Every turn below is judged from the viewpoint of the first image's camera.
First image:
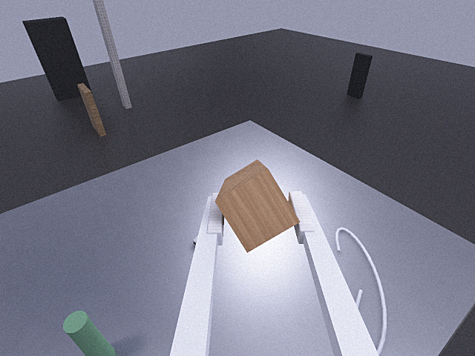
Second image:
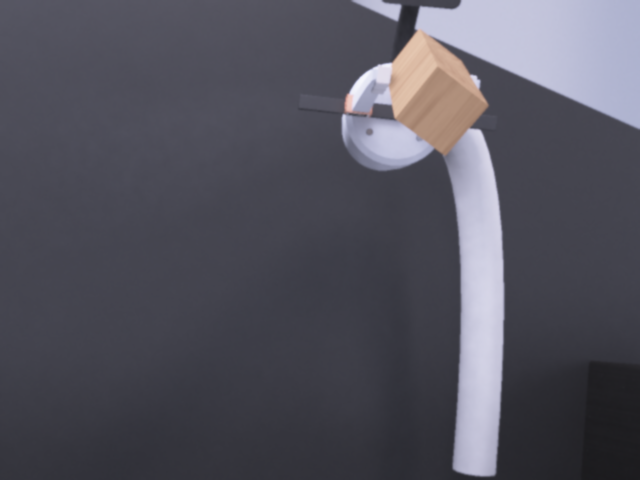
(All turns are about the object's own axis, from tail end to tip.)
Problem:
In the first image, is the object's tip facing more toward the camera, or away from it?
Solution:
away
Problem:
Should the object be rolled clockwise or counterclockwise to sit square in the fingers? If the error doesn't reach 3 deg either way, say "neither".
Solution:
clockwise
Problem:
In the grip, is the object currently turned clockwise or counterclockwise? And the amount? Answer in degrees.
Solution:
counterclockwise, 30 deg
